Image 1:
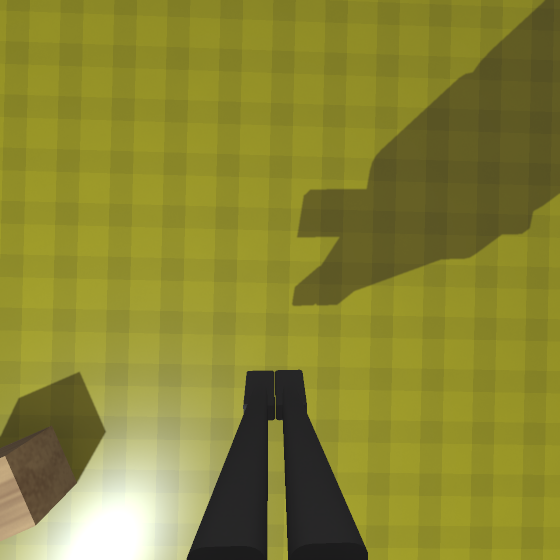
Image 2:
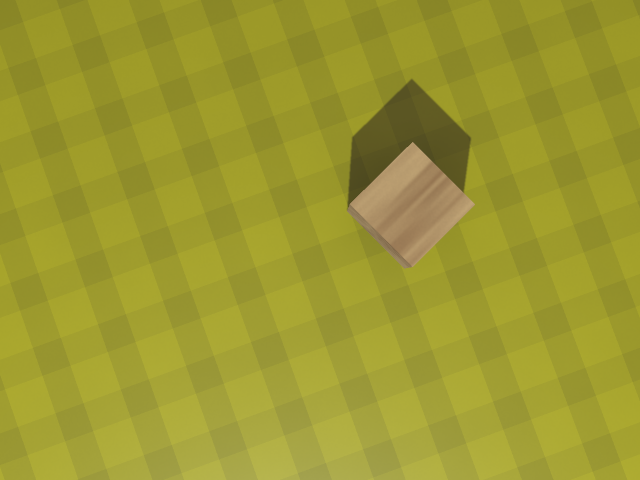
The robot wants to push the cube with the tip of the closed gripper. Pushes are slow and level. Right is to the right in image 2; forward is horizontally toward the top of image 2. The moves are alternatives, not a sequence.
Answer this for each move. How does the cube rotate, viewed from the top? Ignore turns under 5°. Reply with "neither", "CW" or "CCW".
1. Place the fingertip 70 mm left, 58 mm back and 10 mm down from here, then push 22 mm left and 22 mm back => CCW
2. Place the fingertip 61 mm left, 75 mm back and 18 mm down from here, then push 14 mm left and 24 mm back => CW
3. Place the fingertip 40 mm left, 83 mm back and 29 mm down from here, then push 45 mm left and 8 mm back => CW
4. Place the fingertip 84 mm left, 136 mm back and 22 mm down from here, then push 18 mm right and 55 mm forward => CCW
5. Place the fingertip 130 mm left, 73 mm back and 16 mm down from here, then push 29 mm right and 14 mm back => neither
